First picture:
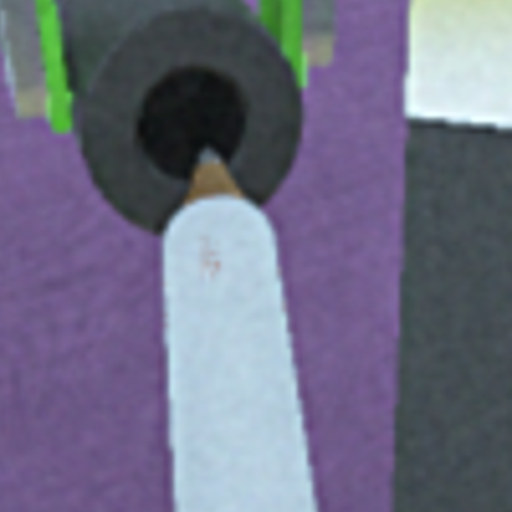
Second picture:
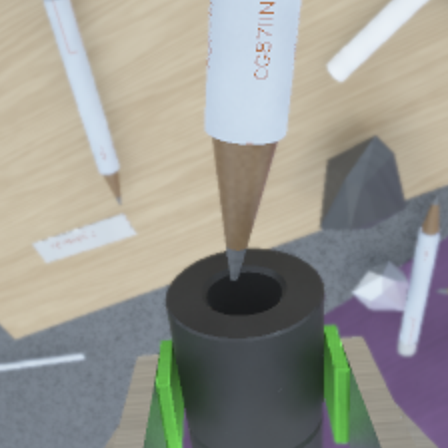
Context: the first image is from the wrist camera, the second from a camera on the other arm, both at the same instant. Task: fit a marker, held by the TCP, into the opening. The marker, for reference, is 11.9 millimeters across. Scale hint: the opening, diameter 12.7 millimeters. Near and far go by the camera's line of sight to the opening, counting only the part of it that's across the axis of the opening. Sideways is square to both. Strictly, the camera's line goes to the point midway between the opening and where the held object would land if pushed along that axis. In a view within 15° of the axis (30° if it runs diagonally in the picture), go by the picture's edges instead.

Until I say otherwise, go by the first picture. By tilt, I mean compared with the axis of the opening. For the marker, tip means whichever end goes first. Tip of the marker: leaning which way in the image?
Right
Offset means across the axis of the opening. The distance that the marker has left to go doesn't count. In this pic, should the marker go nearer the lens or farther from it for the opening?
Nearer
